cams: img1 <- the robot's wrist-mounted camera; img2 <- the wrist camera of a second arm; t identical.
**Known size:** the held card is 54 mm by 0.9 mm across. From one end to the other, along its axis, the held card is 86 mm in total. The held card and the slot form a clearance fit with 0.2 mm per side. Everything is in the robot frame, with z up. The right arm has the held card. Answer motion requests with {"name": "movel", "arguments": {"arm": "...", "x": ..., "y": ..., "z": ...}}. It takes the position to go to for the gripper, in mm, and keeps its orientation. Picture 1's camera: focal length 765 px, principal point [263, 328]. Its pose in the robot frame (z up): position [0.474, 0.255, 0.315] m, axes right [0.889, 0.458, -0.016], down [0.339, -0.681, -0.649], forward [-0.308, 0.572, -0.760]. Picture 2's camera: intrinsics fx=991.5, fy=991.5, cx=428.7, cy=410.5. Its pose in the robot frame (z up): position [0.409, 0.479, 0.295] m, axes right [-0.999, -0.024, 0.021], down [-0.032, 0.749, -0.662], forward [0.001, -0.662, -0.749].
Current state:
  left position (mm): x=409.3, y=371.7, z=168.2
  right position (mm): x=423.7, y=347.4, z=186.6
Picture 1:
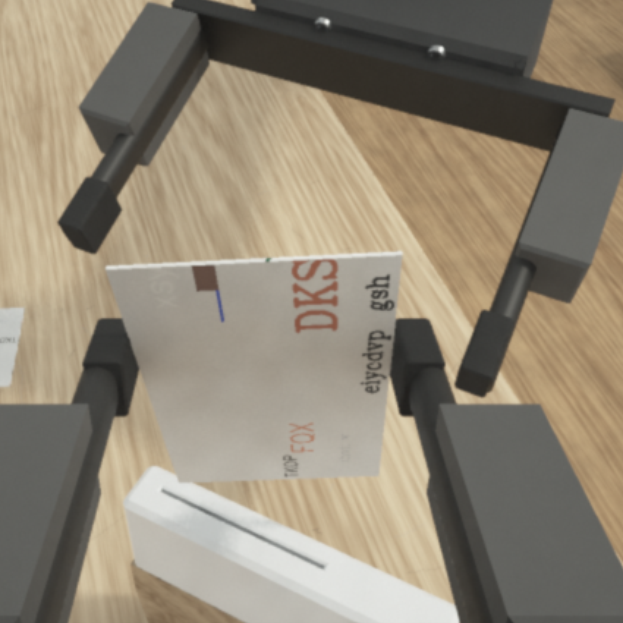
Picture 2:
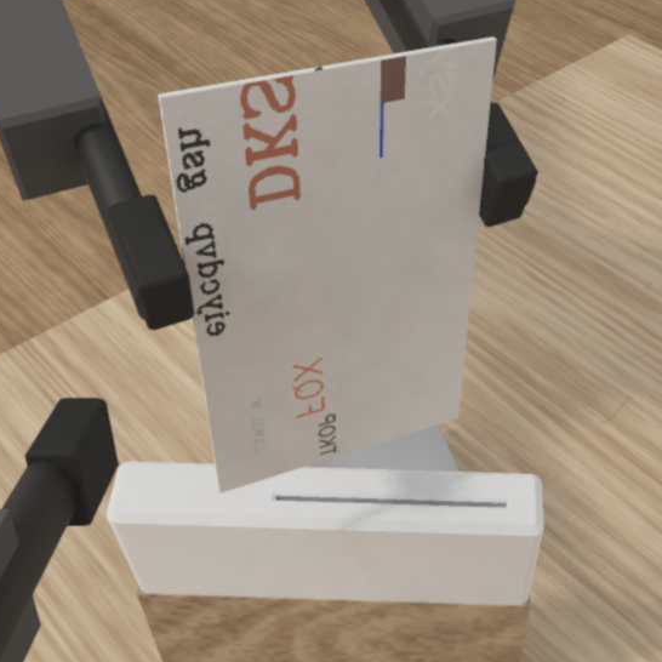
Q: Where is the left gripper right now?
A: x=409.3, y=371.7, z=168.2

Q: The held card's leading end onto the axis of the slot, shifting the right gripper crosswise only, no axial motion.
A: {"name": "movel", "arguments": {"arm": "right", "x": 414.3, "y": 342.9, "z": 187.0}}

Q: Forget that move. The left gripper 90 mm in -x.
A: {"name": "movel", "arguments": {"arm": "left", "x": 319.3, "y": 371.7, "z": 168.2}}
